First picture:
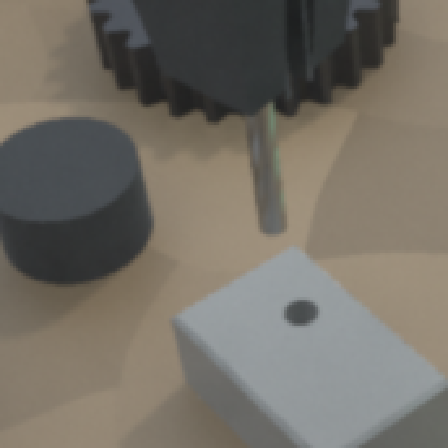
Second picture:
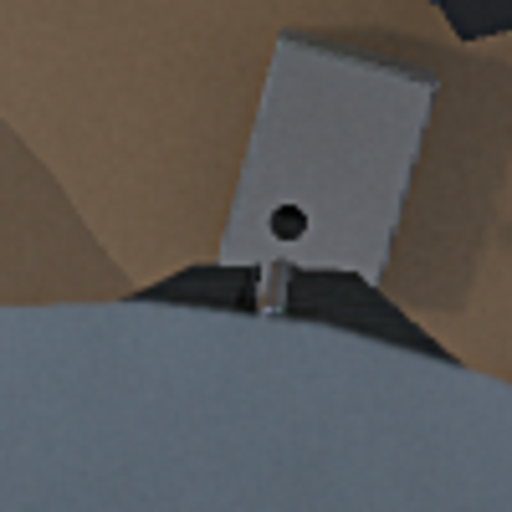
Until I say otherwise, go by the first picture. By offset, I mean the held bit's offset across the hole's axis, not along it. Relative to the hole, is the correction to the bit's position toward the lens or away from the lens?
Toward the lens
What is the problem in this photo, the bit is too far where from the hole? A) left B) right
A
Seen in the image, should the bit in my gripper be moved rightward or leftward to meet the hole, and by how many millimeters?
Rightward, 2 mm
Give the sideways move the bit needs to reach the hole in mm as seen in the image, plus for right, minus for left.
+2 mm
